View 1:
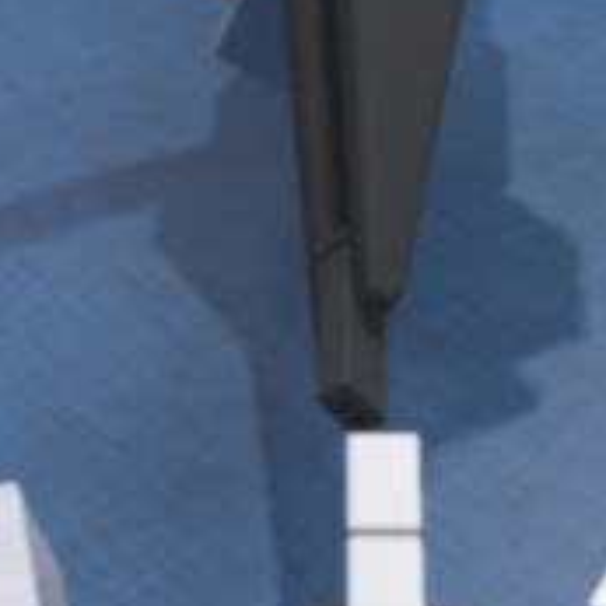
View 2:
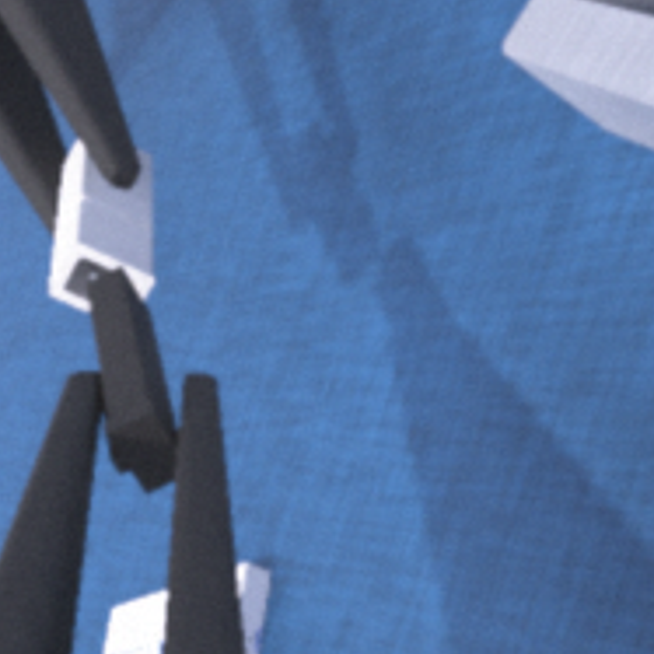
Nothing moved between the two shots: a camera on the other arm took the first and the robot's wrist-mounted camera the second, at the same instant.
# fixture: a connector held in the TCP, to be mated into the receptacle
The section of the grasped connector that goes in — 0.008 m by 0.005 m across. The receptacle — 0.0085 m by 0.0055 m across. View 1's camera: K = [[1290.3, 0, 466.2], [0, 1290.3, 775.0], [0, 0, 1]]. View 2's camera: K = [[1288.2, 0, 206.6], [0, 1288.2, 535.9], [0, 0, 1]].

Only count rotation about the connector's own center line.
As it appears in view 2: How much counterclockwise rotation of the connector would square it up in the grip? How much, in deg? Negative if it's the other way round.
-25

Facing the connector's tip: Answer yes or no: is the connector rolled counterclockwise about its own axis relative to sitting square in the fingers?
no
